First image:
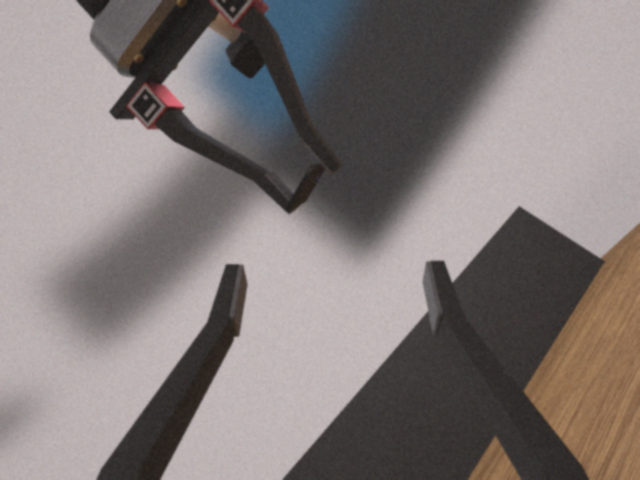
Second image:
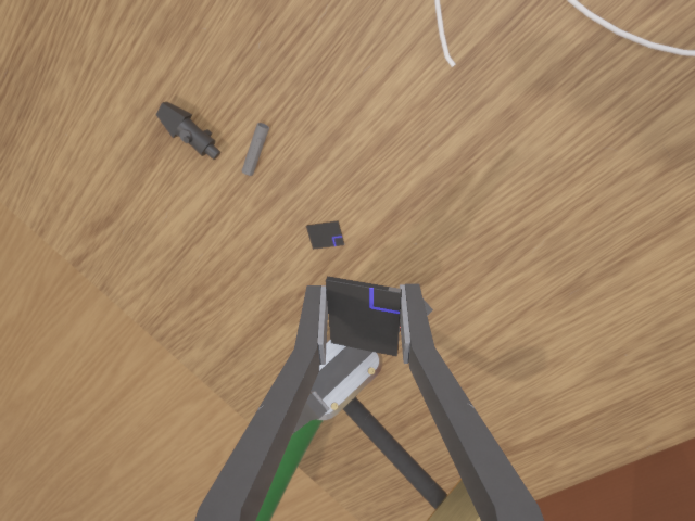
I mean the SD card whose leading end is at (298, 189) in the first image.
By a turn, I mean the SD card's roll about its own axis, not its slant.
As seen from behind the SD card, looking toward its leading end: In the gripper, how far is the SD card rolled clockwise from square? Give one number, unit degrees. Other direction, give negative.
15
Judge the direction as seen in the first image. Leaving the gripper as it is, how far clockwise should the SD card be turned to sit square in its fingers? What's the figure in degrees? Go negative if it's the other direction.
15
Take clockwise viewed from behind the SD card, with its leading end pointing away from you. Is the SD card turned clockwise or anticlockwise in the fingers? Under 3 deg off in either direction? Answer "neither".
clockwise
